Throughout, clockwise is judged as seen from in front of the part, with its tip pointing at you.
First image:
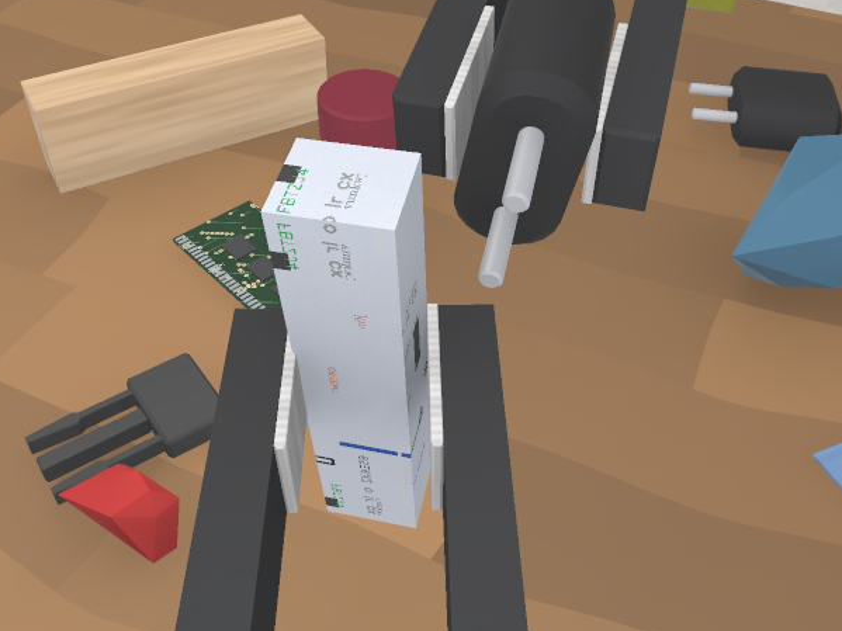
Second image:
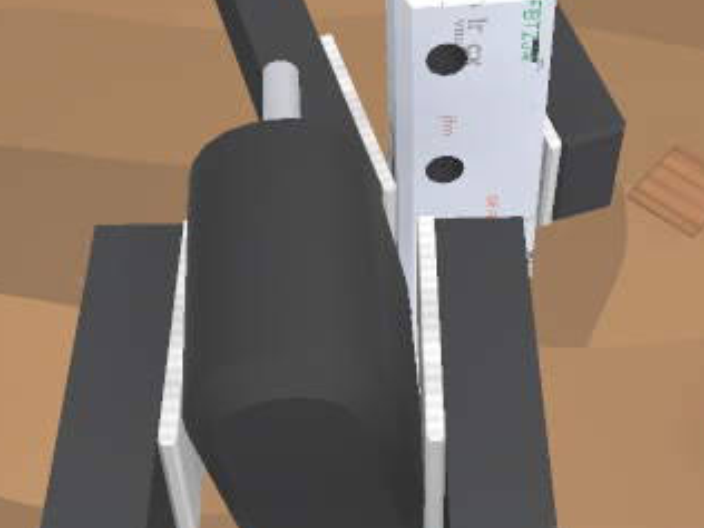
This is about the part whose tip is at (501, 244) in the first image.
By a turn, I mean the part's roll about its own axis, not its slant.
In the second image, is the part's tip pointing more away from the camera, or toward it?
away

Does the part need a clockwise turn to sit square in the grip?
no
